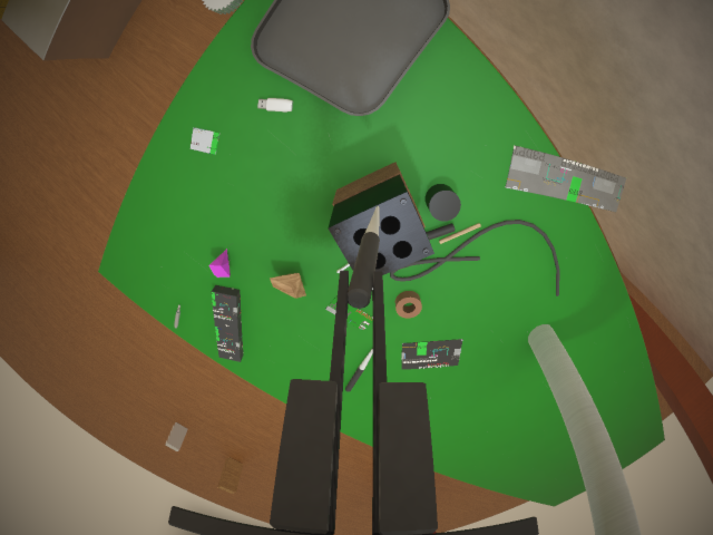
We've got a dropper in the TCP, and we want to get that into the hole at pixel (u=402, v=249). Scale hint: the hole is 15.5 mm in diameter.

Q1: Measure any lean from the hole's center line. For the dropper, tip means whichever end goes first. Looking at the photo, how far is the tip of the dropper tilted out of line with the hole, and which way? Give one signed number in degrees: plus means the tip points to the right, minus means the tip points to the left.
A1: 5.8°
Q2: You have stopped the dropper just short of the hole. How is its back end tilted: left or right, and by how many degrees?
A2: Left, 5.8°
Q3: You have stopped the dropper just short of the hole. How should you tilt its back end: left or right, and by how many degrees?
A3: Right, 5.8°
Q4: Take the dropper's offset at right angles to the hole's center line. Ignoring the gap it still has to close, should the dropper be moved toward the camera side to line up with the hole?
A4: No
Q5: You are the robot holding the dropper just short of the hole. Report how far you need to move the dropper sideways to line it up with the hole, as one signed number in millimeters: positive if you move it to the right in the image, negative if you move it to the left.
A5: +12.3 mm
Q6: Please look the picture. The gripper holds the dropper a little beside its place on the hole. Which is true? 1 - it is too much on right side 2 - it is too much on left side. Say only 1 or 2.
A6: 2
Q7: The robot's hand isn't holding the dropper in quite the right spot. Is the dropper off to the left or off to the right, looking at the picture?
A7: It's off to the left.
